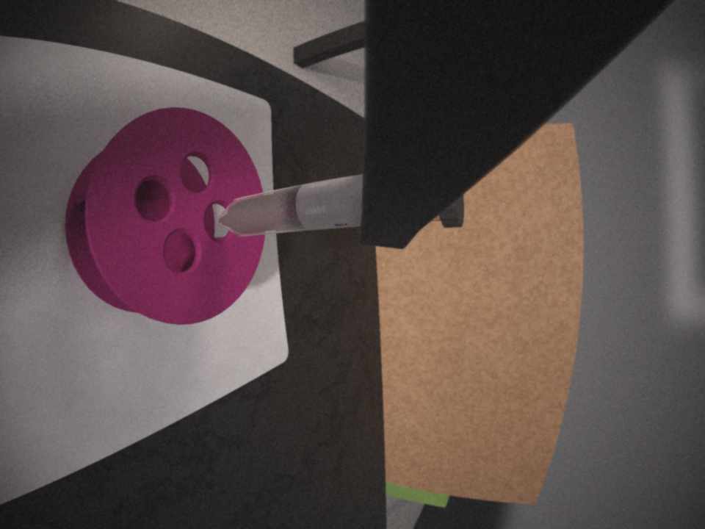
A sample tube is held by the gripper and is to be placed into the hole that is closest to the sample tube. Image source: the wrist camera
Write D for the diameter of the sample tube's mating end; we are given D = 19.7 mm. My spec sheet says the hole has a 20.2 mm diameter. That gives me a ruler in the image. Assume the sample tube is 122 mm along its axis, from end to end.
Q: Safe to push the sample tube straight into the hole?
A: Yes. It's lined up and straight, so guide it straight in.
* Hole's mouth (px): (220, 221)
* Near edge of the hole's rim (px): (205, 223)
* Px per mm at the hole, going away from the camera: 1.4
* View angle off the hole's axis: 38 degrees
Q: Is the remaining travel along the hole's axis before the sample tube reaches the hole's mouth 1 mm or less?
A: Yes
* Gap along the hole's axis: 0 mm
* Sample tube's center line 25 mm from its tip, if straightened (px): (251, 215)
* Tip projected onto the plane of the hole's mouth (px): (220, 221)
